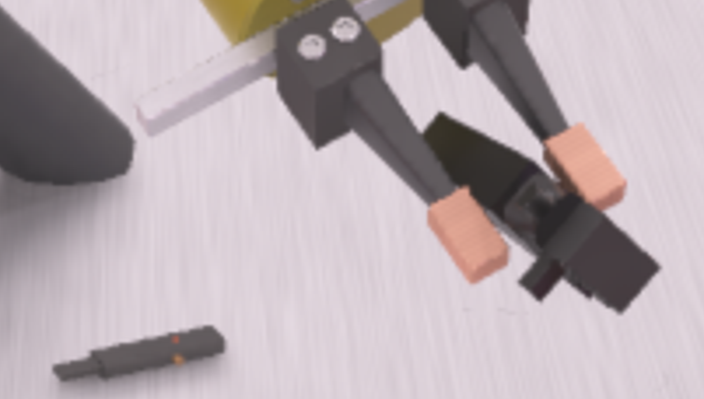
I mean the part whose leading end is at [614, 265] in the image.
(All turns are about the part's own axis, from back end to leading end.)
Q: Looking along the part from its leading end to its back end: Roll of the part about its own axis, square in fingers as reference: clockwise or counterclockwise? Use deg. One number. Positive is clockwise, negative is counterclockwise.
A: -24

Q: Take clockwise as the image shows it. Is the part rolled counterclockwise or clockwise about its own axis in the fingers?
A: counterclockwise
